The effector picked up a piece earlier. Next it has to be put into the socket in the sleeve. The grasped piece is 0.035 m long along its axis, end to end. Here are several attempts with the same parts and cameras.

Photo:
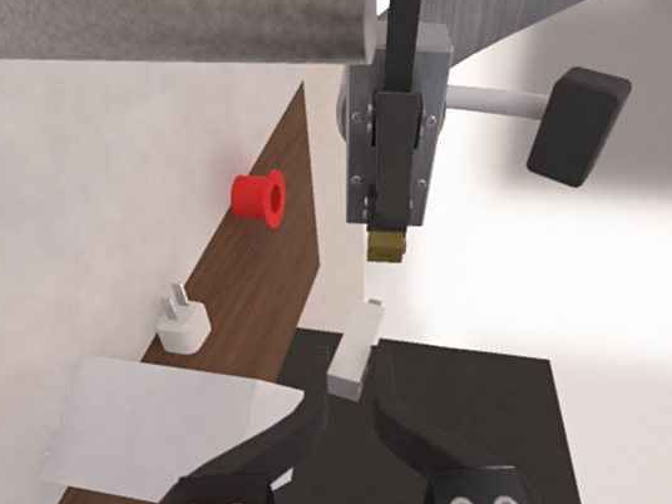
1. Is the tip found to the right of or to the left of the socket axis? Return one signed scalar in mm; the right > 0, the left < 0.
-2.8

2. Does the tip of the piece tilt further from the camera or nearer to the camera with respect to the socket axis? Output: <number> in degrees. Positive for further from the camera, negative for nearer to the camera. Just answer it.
13

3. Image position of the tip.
[375, 300]

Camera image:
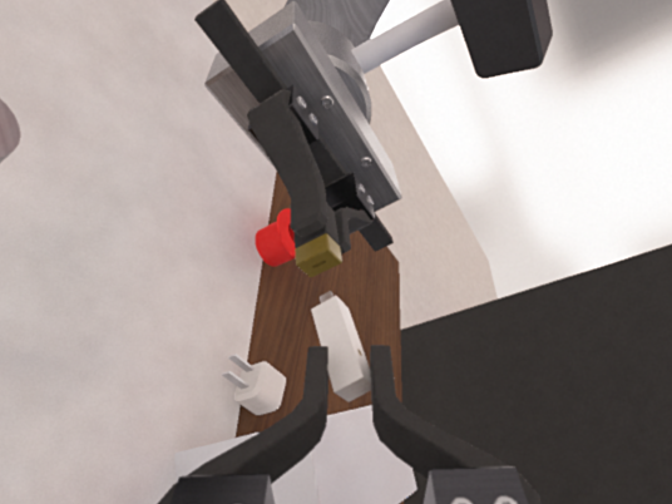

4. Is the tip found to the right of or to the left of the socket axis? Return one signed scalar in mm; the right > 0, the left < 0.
0.9

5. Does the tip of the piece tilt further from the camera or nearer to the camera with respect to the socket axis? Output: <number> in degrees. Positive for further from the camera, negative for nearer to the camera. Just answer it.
5

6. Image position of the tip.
[325, 294]

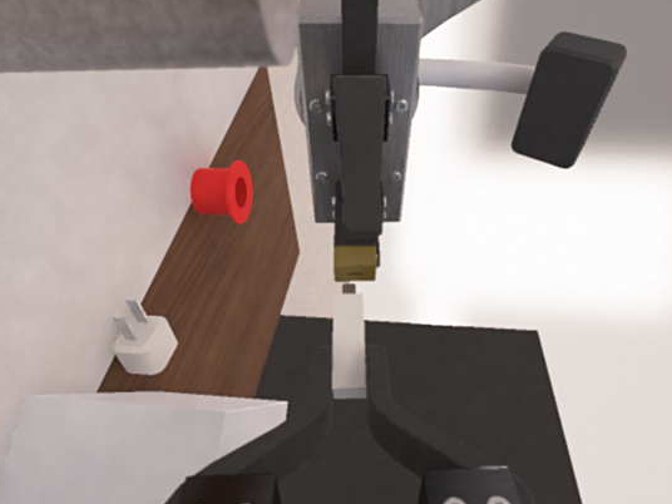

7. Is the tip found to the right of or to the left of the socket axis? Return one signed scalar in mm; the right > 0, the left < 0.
-2.0

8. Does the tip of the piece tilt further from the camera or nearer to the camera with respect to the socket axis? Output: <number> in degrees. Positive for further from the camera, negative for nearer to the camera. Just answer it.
0

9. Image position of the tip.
[348, 284]

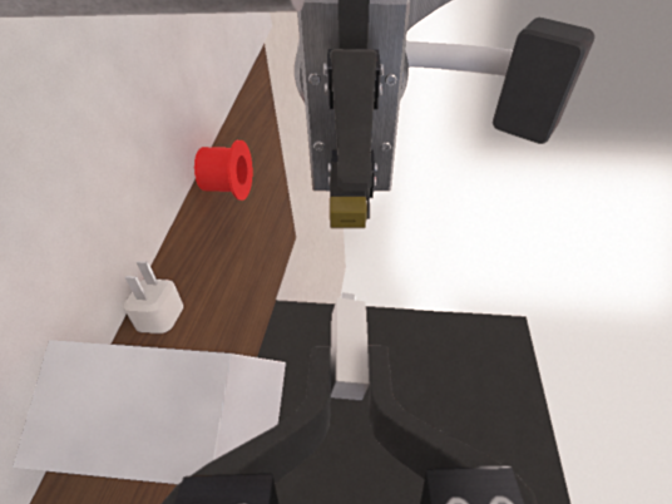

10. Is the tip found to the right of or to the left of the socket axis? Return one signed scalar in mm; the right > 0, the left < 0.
-0.1

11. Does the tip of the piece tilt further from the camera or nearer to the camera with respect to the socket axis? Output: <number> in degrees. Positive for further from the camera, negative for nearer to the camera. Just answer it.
12

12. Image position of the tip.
[348, 293]

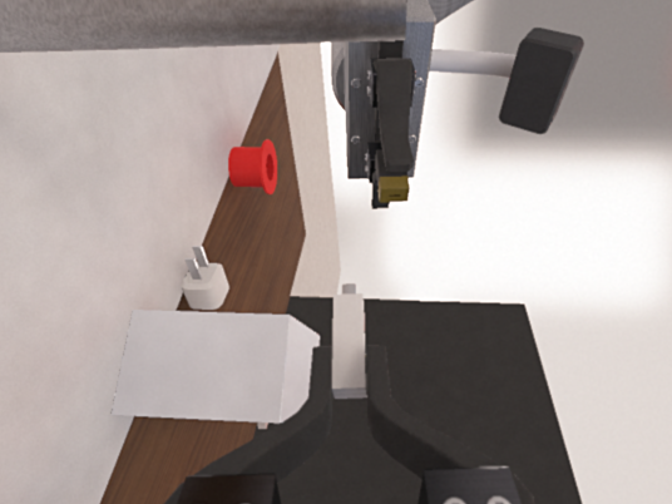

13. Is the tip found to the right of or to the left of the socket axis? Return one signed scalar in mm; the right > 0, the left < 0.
-20.3

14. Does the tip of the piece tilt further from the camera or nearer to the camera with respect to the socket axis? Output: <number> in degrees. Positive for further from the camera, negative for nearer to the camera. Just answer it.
0

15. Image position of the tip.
[348, 284]

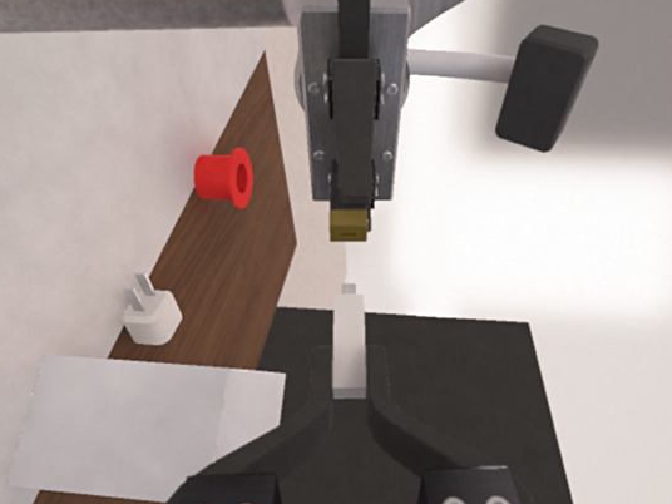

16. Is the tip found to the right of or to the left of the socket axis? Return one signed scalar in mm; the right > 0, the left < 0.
0.0

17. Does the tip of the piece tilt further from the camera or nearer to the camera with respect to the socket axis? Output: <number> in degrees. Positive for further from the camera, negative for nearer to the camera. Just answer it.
0

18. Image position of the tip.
[348, 284]

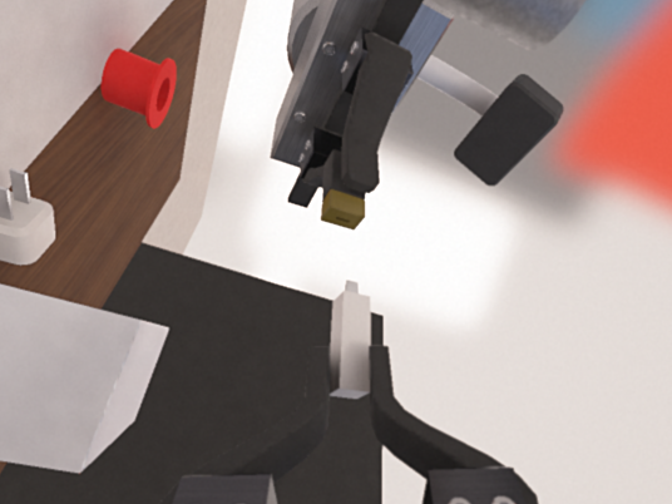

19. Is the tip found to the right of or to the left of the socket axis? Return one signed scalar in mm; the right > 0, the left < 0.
3.8

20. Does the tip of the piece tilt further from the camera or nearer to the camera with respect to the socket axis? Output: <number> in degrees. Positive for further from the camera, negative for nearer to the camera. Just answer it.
0

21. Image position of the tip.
[351, 280]
